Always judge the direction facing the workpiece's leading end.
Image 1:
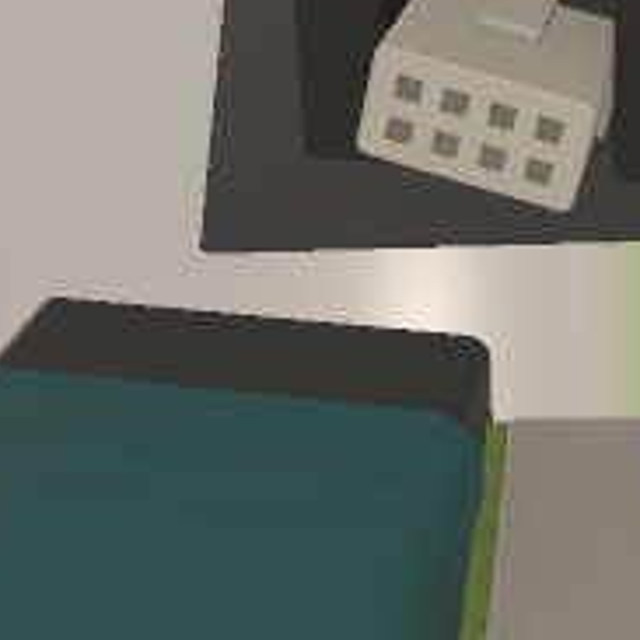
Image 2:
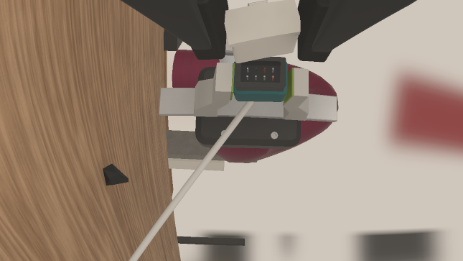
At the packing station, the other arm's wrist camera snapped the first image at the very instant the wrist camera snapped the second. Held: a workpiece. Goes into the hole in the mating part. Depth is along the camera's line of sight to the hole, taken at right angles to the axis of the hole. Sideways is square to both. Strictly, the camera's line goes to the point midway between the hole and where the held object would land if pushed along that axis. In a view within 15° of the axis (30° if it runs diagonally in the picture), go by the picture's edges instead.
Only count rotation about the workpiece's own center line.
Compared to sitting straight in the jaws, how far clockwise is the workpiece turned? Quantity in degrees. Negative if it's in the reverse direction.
14
